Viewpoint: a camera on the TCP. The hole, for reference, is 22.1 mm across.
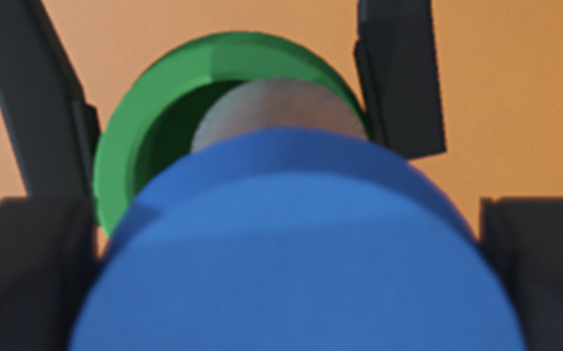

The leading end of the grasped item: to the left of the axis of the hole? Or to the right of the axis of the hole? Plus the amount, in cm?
0.50 cm right
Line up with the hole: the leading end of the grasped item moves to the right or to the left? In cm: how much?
0.50 cm left
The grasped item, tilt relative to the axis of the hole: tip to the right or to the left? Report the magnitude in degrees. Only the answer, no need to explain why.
1.2° left
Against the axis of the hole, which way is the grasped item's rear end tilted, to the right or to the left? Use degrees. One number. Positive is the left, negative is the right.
-1.2
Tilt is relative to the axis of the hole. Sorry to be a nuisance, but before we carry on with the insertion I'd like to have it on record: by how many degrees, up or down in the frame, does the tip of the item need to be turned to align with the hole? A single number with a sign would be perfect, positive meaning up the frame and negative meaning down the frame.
-9.2°
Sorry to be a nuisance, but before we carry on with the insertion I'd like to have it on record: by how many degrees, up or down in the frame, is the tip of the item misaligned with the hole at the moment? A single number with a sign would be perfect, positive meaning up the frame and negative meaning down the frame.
+9.2°
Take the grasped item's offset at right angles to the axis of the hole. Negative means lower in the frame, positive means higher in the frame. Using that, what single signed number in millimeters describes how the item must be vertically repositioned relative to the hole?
-2.0 mm
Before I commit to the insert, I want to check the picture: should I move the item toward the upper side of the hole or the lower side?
Move it toward the lower side in the picture.
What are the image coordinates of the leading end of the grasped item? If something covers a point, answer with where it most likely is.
(280, 163)
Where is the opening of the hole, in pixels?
(233, 180)
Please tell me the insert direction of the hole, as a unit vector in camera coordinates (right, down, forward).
[0.01, 0.03, 1.00]
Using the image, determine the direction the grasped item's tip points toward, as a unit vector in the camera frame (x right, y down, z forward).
[-0.01, -0.13, 0.99]
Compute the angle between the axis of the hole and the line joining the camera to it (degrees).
4.4
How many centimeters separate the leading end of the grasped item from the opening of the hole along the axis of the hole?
Hard to tell when looking along the axis: probably 0.00 to 1.30 cm. A look from the side would settle it.
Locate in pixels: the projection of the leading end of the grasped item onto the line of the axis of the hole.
(233, 182)
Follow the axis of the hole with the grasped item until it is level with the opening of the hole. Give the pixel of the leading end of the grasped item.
(280, 162)
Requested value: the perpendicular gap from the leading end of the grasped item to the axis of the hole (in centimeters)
0.54
